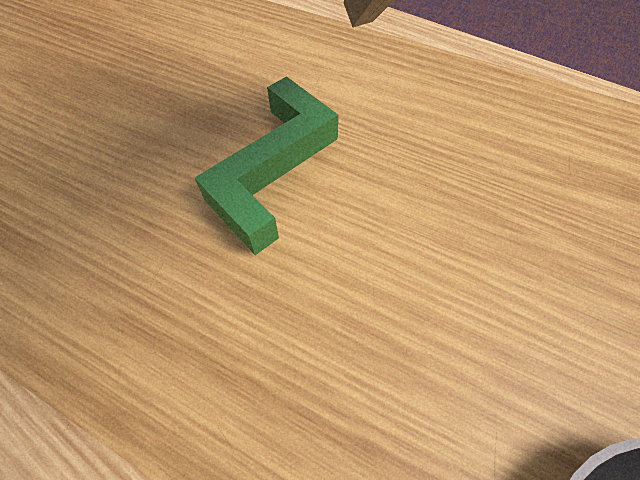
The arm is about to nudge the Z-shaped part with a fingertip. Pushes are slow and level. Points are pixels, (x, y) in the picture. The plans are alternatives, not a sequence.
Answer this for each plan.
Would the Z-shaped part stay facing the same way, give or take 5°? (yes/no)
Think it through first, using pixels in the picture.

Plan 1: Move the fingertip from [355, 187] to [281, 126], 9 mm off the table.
Center of mass: [272, 156]
Looking along the push, its line passes 20 mm right of the center of mass.
Pushing on the right turns it counterclockwise.
Answer: no

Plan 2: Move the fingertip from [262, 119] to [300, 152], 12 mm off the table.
Center of mass: [272, 156]
Looking along the push, its line passes 13 mm left of the center of mass.
Pushing on the left turns it clockwise.
Answer: no
